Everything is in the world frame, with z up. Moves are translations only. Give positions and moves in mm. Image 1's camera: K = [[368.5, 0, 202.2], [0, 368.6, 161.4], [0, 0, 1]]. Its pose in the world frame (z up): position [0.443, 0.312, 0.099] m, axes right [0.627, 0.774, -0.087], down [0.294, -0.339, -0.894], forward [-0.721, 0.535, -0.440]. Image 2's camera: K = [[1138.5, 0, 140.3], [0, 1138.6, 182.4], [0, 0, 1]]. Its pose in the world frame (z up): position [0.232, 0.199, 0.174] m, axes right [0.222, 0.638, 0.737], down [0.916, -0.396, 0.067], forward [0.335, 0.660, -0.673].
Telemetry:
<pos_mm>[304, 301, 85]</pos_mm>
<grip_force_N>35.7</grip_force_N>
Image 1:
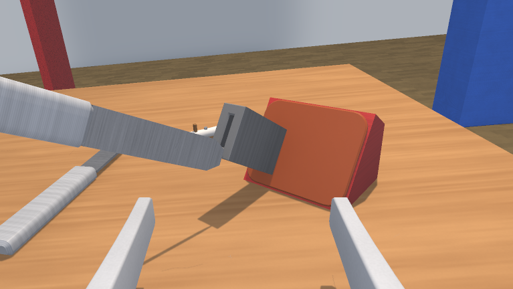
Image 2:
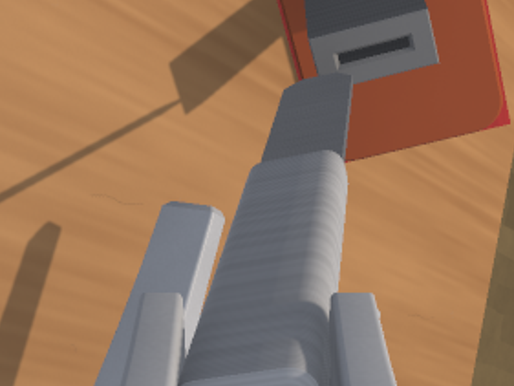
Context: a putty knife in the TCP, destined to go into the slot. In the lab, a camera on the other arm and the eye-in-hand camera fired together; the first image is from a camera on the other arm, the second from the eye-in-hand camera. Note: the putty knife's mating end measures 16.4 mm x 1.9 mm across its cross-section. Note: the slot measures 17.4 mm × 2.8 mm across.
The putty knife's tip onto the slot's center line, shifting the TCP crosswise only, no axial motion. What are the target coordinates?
[300, 308, 97]

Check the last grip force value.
35.7 N

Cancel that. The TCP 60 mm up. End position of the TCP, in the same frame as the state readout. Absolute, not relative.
[304, 301, 145]
